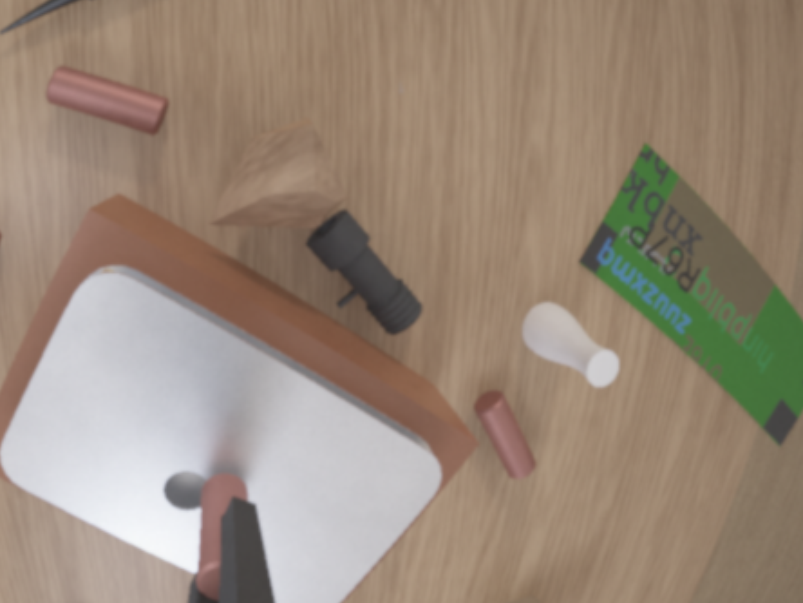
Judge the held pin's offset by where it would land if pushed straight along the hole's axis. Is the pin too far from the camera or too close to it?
Too close to the camera, by 2.3 mm.
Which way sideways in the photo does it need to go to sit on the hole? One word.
left
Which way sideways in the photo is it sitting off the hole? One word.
right
